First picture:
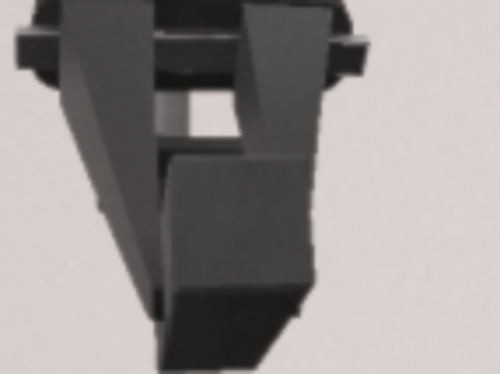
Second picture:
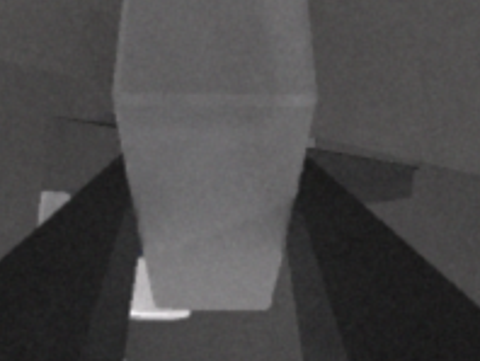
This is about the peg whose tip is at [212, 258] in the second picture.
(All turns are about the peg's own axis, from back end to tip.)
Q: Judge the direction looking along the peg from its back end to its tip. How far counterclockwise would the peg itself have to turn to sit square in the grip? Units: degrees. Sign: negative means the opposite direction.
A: 1
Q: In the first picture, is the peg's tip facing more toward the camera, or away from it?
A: toward
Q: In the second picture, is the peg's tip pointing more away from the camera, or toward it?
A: away
